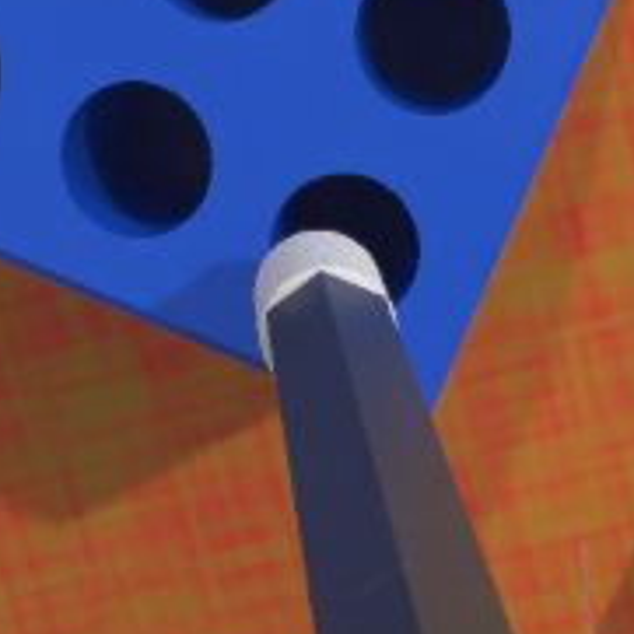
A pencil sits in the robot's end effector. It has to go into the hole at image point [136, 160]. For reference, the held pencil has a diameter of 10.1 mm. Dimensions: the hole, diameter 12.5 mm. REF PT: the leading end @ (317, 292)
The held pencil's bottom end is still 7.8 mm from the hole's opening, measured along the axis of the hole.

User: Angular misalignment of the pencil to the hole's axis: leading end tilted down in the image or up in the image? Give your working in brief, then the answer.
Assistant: Leading end at (317, 292)
50 mm back along its center line: (368, 490)
If it were straight, that would be at (267, 415)
The difference has a component of 76.2 px down in the image
At about 17.16 px/mm, that's 76.2 / 17.16 = 4.4 mm
Its back end leans asin(4.4 / 50) = 5° that way, so its leading end points up in the image
Final answer: up
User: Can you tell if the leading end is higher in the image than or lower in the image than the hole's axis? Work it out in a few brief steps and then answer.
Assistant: Leading end at (317, 292), hole at (136, 160)
Gap along the axis ≈ 7.8 mm
Pushed straight in, it lands at (323, 278)
Its miss has a component of 117.9 px down in the image
Scale that way ≈ 12.47 px/mm
Offset = 117.9 / 12.47 = 9.5 mm
Final answer: lower
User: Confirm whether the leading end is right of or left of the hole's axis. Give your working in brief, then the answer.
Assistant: Leading end at (317, 292), hole at (136, 160)
Gap along the axis ≈ 7.8 mm
Pushed straight in, it lands at (323, 278)
Its miss has a component of 183.6 px right
Scale that way ≈ 12.15 px/mm
Offset = 183.6 / 12.15 = 15.1 mm
Final answer: right
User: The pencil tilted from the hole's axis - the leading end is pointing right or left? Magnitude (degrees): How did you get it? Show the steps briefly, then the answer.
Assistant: Leading end at (317, 292)
50 mm back along its center line: (368, 490)
If it were straight, that would be at (267, 415)
The difference has a component of 100.1 px right
At about 17.37 px/mm, that's 100.1 / 17.37 = 5.8 mm
Its back end leans asin(5.8 / 50) = 7° that way, so its leading end points left
Final answer: 7° left
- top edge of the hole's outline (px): (133, 80)
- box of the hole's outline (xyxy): [60, 80, 212, 238]
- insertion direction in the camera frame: [0.02, -0.34, 0.94]
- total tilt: 8°
